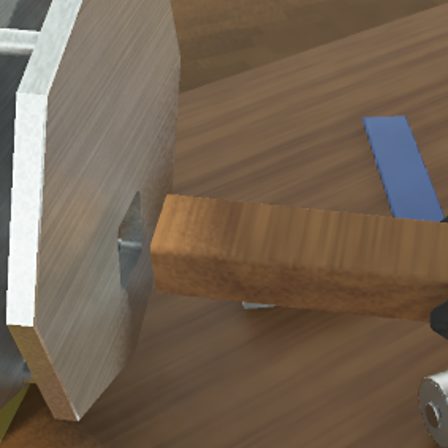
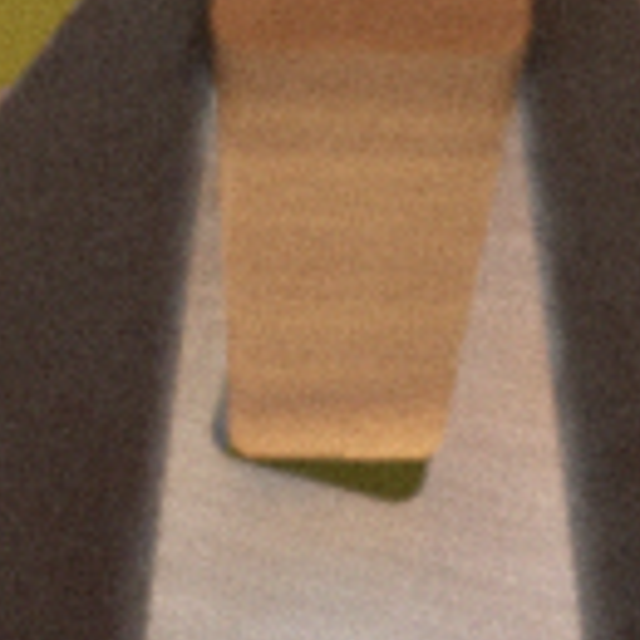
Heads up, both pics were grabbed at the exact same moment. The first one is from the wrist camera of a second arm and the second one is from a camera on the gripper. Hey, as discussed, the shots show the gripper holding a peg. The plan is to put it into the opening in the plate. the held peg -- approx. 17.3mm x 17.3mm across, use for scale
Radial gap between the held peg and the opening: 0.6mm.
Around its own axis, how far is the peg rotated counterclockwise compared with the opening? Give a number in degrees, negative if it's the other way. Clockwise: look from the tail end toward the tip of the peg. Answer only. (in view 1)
+15

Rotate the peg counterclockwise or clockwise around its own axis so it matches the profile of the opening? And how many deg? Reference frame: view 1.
clockwise, 15 degrees

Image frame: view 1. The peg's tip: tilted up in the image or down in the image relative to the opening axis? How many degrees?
0 degrees

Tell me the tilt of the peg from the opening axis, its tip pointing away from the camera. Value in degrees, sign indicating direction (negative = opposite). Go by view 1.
0
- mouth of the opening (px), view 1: (130,241)
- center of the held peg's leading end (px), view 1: (162,243)
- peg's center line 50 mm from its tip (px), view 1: (378,266)
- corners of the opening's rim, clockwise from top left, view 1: (139,186), (143,250), (121,297), (116,231)
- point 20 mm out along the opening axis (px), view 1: (215,249)
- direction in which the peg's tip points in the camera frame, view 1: [-0.99, -0.09, 0.09]
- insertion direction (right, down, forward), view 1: [-0.99, -0.09, 0.08]
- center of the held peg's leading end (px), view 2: (337,347)
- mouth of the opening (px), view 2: (338,371)
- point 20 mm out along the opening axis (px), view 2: (342,296)
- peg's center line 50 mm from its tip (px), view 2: (354,122)
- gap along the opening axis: 8 mm
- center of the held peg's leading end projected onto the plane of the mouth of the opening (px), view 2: (336,373)
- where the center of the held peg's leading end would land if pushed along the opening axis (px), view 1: (130,240)
